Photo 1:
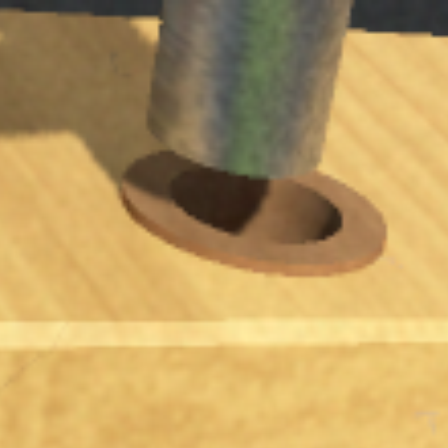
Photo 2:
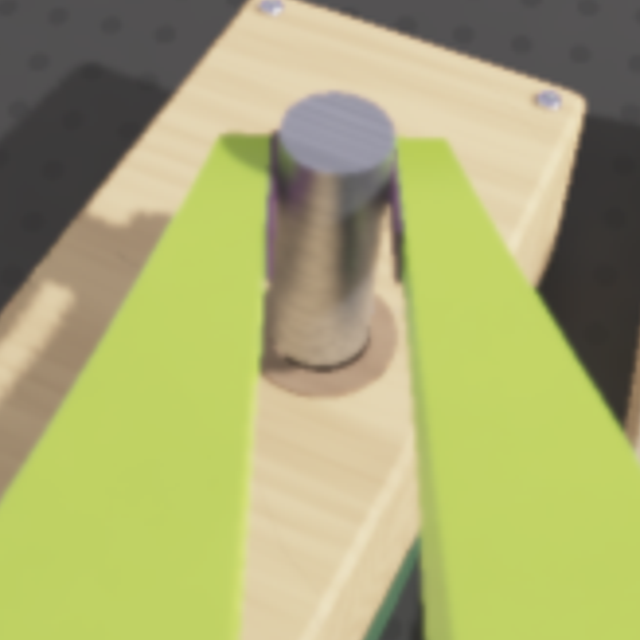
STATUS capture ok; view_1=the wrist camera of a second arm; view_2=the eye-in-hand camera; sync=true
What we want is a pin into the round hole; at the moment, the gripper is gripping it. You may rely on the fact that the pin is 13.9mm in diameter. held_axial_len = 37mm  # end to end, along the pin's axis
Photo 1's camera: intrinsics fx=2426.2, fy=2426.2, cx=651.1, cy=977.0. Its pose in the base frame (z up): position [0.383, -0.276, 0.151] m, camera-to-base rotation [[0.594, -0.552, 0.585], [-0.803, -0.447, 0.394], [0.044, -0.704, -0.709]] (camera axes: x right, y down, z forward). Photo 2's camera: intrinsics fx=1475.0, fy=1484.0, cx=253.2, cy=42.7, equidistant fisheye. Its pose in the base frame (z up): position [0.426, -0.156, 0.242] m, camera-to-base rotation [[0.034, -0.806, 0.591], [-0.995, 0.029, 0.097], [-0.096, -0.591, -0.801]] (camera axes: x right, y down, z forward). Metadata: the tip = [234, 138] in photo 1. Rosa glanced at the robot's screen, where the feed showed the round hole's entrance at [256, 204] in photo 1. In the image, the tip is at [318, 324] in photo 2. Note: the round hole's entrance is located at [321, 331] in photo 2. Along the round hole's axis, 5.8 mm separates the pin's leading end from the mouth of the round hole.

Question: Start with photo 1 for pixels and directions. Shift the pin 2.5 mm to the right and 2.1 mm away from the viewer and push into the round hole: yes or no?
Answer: Yes. It's already straight, so go ahead.
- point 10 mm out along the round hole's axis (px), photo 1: [274, 84]
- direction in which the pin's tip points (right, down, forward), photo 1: [-0.27, 0.75, 0.60]
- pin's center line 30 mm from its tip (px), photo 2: [334, 171]
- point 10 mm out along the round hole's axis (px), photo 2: [324, 286]
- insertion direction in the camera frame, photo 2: [-0.01, 0.75, 0.67]
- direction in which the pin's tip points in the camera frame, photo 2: [-0.03, 0.75, 0.66]
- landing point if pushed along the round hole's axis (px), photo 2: [316, 349]
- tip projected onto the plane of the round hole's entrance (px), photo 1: [224, 208]

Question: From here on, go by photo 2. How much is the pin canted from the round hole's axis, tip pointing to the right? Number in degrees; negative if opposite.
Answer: -1

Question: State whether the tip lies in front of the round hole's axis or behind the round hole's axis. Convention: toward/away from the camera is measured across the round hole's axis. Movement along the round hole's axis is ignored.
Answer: in front

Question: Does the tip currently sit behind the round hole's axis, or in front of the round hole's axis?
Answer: in front
